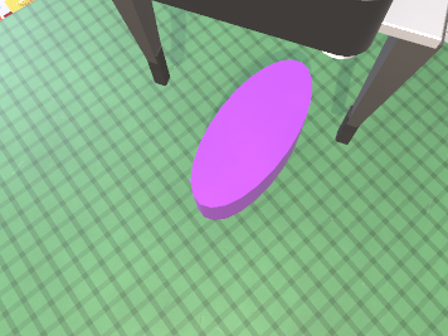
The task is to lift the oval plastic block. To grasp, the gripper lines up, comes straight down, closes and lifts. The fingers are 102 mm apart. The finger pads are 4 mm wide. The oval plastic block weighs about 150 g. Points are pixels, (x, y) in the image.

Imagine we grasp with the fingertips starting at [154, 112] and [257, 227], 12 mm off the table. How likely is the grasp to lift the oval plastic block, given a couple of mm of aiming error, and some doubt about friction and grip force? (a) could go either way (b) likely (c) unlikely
a
